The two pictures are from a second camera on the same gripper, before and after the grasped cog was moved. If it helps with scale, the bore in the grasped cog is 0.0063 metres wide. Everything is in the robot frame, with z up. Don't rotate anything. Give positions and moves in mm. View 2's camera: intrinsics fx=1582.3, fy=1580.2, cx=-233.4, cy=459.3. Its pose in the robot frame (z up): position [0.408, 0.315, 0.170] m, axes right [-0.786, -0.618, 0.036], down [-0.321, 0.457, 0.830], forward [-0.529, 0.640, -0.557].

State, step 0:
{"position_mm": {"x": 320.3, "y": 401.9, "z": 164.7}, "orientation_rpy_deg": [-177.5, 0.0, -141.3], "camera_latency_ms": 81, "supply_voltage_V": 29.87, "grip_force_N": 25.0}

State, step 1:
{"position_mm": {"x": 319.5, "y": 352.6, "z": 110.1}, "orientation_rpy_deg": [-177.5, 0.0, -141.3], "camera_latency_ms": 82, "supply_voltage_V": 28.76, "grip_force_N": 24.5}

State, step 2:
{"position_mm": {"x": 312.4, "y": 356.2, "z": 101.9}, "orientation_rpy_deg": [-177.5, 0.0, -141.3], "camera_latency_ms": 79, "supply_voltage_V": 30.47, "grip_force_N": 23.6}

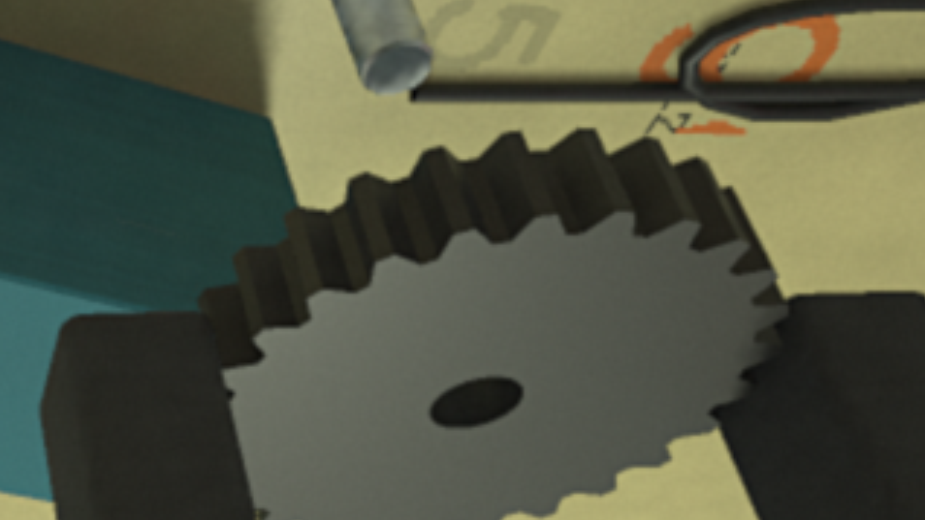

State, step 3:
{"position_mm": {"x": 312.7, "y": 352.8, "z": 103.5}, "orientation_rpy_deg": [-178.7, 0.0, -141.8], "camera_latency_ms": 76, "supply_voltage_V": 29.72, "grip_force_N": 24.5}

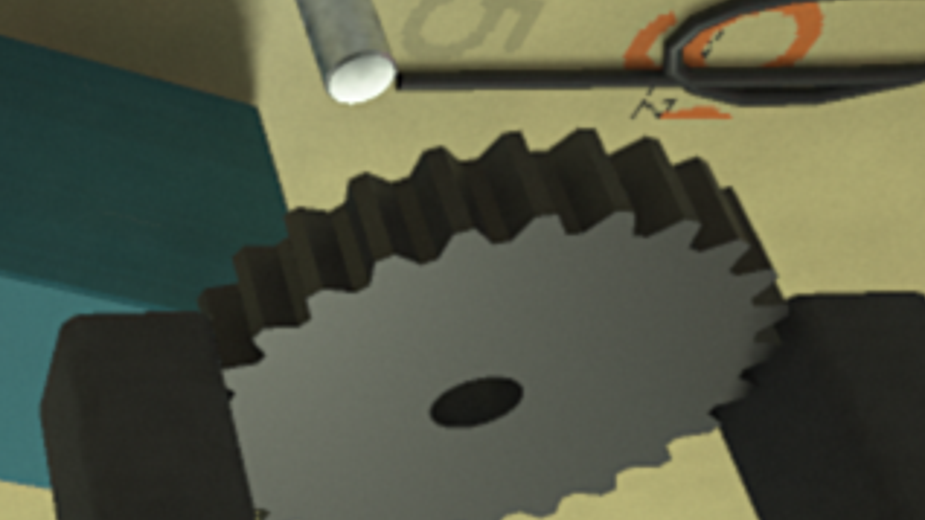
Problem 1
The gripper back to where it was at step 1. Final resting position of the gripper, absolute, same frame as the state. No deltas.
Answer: {"x": 319.5, "y": 352.6, "z": 110.1}
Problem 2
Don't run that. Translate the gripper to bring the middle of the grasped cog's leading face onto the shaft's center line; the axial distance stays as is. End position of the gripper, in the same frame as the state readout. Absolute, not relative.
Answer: {"x": 312.7, "y": 352.8, "z": 103.5}
